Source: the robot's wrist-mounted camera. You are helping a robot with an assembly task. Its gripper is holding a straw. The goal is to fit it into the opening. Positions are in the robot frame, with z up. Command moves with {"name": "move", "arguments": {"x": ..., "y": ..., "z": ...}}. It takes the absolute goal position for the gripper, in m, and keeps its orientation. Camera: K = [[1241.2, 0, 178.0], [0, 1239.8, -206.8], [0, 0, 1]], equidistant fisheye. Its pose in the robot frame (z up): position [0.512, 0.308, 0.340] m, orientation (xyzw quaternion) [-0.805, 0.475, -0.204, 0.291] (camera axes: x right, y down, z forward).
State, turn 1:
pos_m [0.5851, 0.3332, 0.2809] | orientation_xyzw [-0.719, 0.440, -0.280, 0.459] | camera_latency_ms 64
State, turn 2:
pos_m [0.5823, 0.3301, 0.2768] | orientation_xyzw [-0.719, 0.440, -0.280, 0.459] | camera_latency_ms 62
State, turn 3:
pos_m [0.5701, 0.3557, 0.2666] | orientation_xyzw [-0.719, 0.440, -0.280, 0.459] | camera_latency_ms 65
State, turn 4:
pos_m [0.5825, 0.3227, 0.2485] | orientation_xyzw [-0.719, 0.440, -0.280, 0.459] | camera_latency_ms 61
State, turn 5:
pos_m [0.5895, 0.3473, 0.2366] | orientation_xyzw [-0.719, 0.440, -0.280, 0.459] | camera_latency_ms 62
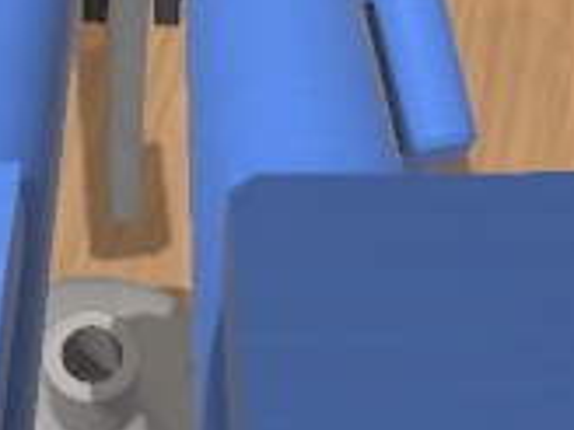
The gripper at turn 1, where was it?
[0.5851, 0.3332, 0.2809]
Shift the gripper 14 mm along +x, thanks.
{"name": "move", "arguments": {"x": 0.6035, "y": 0.3473, "z": 0.2366}}
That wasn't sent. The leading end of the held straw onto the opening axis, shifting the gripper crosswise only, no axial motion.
{"name": "move", "arguments": {"x": 0.5659, "y": 0.3397, "z": 0.2366}}
